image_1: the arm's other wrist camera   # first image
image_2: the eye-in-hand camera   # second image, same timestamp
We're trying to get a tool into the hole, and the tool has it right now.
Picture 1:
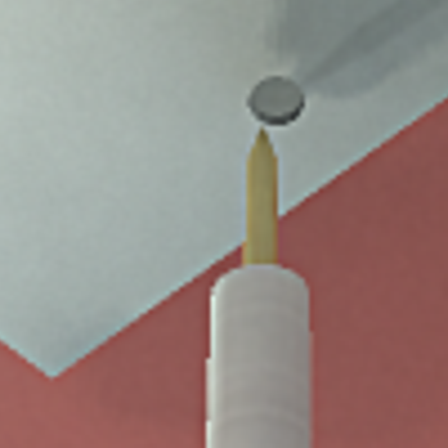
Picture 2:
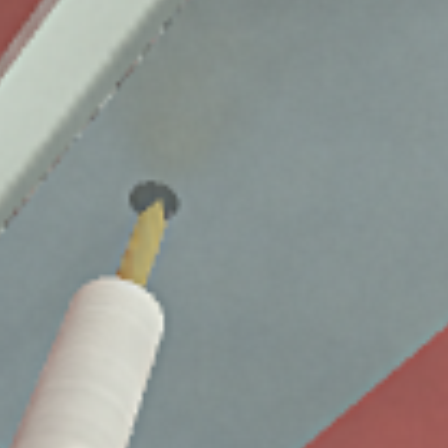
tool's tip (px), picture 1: [262, 128]
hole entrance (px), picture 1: [276, 101]
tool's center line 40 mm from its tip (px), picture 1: [259, 416]
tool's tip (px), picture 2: [159, 202]
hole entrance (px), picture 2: [153, 201]
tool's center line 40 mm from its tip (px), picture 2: [85, 403]
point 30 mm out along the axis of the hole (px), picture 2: [115, 366]
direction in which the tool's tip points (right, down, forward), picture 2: [0.03, -0.62, 0.78]
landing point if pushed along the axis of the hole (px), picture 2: [162, 189]
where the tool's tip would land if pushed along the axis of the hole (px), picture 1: [263, 114]
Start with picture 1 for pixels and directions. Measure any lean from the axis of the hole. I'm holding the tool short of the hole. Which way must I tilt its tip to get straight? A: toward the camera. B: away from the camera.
B
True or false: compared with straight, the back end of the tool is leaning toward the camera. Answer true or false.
false
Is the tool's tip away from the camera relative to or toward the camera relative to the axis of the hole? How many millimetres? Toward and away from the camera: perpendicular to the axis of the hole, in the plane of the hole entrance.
away, 1.7 mm
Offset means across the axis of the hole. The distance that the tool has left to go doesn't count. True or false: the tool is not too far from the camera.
False
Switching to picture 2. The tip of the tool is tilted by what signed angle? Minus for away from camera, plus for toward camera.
-5.8°
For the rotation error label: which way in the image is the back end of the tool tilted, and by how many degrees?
Left, 3.7°
